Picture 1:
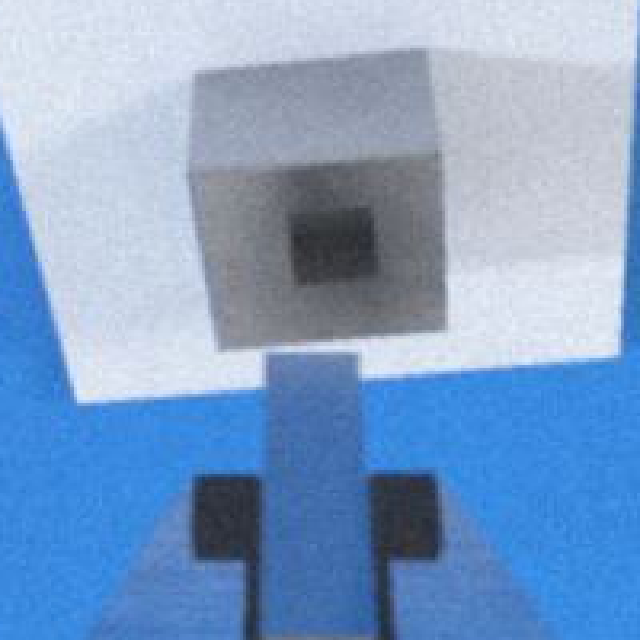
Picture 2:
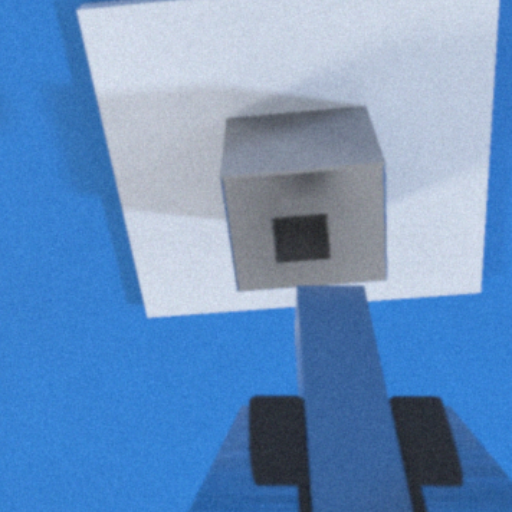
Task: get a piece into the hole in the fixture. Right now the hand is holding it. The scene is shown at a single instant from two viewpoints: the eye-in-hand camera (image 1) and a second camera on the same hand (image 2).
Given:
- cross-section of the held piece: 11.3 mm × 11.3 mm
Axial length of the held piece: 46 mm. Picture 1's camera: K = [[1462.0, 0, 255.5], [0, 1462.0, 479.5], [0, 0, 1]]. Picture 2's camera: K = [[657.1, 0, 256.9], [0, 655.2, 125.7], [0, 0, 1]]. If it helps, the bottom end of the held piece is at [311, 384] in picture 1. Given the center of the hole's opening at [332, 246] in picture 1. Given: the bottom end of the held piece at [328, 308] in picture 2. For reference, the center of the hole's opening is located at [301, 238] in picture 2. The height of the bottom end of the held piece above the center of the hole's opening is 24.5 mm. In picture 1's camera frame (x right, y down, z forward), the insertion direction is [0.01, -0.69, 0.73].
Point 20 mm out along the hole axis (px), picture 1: [336, 340]
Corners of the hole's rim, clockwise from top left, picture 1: [284, 214], [373, 205], [378, 278], [293, 286]
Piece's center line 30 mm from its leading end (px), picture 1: [315, 564]
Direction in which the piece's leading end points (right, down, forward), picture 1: [0.01, -0.69, 0.73]
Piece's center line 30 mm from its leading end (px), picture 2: [349, 469]
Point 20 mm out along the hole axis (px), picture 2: [307, 305]
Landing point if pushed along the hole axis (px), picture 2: [317, 225]
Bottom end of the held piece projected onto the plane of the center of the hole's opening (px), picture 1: [308, 267]

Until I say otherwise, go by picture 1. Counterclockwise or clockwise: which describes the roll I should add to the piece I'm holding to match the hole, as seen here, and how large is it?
Counterclockwise, 5.8°.

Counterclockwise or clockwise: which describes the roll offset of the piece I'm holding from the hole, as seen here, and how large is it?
Clockwise, 5.8°.

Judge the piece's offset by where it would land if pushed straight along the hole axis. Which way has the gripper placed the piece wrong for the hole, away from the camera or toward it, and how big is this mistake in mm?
Away from the camera, 3.2 mm.

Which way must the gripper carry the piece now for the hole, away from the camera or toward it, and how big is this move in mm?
Toward the camera, 3.2 mm.

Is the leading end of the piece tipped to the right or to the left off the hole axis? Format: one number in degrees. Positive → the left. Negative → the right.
0.0
